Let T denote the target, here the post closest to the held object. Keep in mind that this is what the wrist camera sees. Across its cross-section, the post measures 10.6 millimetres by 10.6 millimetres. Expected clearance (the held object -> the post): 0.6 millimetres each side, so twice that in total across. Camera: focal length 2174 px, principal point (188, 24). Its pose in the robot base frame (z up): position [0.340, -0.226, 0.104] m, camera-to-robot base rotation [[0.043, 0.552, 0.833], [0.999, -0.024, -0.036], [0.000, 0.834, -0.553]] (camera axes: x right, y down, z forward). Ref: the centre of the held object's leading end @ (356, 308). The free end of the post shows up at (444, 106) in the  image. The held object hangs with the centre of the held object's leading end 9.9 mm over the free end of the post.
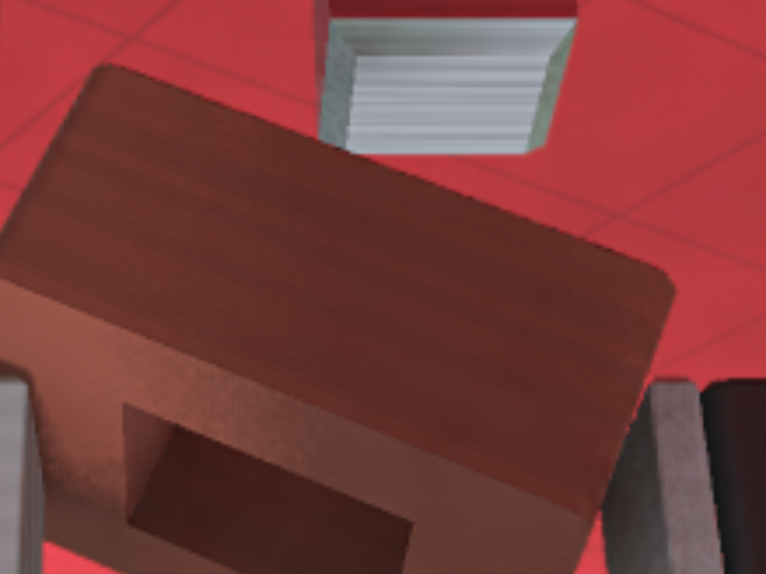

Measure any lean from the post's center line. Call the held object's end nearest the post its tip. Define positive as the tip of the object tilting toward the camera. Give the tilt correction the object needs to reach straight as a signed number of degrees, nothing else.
5.1

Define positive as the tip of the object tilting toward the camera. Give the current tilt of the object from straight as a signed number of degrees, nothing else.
-5.1

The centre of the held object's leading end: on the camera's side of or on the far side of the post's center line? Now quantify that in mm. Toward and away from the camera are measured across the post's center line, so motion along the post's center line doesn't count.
0 mm
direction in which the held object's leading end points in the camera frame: [0.41, -0.74, 0.53]

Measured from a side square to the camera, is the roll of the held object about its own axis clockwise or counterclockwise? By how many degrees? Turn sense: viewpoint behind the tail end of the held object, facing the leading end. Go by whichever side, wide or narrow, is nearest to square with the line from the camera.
7.5° counterclockwise
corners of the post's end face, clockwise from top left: (357, 56), (549, 56), (524, 153), (345, 153)
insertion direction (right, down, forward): [0.00, -0.83, 0.55]

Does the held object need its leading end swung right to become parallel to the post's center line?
no

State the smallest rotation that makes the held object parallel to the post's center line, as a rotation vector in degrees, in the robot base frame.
[-24, 3, 0]
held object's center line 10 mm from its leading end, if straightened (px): (367, 538)
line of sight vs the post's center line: 58.9°
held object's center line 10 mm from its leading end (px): (264, 513)
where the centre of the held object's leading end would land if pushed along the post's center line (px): (347, 106)

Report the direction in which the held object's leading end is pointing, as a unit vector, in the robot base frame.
[0.05, 0.41, -0.91]
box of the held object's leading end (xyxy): [93, 50, 684, 530]
